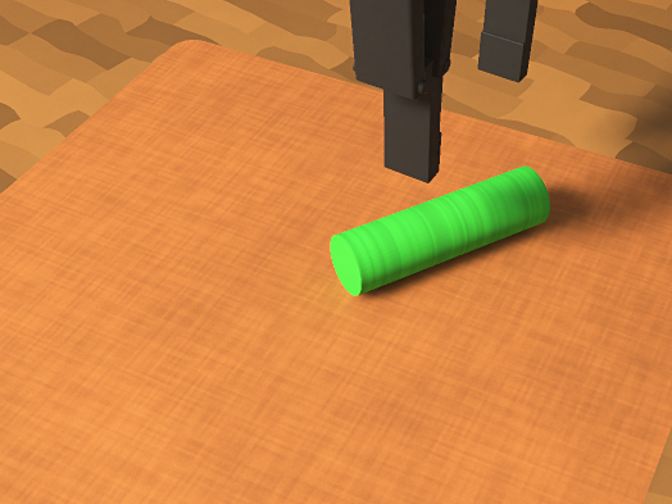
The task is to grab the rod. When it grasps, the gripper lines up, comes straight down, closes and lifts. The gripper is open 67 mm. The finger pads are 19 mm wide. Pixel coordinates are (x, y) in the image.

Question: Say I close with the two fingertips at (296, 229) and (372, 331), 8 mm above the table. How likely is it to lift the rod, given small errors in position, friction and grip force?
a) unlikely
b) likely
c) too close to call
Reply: b
